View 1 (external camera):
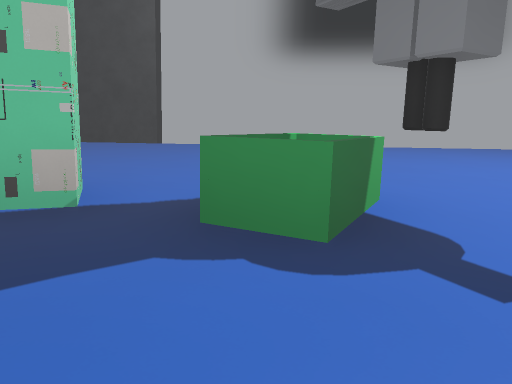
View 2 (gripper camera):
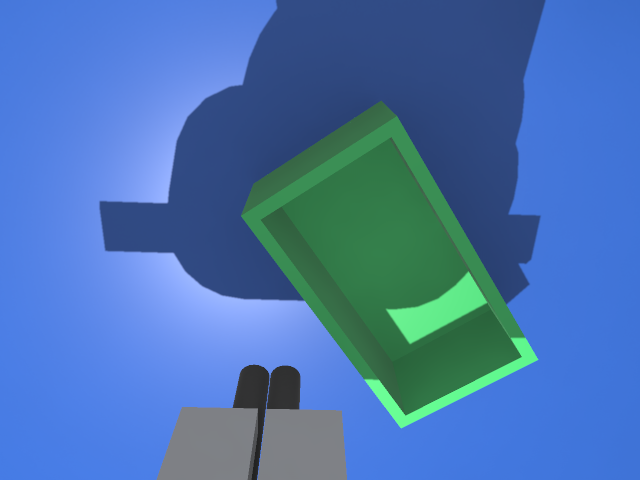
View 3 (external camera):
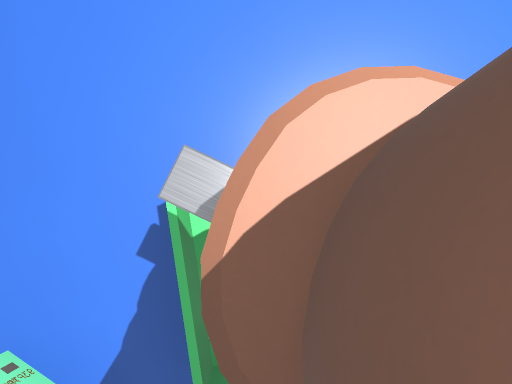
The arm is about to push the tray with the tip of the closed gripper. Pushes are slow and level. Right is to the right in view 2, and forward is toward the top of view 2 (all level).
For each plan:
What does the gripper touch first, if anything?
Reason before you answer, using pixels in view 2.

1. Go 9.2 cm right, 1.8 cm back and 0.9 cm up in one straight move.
Path of the gripper's tip: (270, 375) to (563, 437)
Height above the table: 3.7 cm to 4.6 cm
Nothing is in the way.
Answer: Nothing
